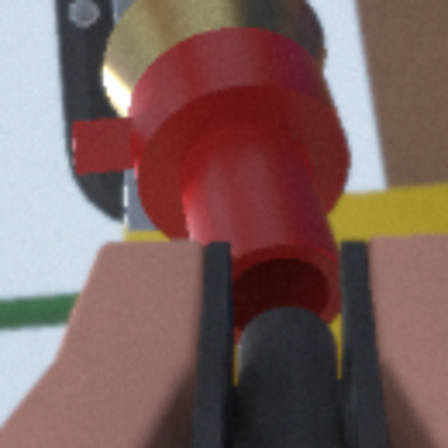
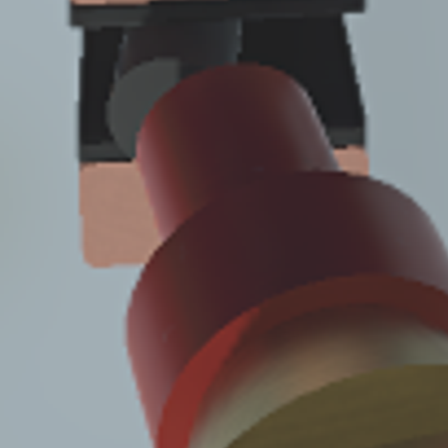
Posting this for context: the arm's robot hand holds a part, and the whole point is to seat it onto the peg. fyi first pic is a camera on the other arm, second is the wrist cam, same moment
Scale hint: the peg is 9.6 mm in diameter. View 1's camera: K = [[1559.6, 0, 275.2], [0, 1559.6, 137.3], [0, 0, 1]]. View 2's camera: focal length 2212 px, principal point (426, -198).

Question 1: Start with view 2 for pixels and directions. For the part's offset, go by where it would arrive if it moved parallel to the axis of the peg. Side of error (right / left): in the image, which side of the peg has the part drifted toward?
Right
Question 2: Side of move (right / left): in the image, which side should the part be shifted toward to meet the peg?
Left
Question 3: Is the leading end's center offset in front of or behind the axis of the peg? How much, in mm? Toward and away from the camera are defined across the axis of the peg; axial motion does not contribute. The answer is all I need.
0.2 mm behind
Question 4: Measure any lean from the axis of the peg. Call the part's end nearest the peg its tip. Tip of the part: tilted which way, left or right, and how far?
17° to the left
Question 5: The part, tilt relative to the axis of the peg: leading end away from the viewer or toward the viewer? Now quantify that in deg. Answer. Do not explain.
7 deg toward
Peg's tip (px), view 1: (288, 351)
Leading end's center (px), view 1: (277, 298)
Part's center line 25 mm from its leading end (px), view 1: (238, 146)
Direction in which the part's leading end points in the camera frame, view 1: [0.17, 0.59, -0.79]
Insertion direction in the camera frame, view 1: [0.00, 0.36, -0.93]
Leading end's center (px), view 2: (226, 137)
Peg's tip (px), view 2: (169, 114)
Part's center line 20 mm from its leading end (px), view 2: (289, 305)
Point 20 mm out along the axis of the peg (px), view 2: (146, 246)
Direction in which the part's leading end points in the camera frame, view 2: [-0.30, -0.46, 0.84]
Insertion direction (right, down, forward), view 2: [-0.03, -0.33, 0.95]
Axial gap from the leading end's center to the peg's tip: 2.2 mm
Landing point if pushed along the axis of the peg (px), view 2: (228, 124)
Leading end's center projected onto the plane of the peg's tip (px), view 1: (277, 309)
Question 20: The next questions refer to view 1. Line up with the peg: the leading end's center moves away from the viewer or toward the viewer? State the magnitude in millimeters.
4.6 mm away
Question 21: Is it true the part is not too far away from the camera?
Yes
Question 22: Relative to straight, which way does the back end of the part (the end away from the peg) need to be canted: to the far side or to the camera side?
Far side
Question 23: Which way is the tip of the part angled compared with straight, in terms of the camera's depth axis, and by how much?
Away from the camera, 16°
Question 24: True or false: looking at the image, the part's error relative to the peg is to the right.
False
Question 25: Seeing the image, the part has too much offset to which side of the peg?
The left
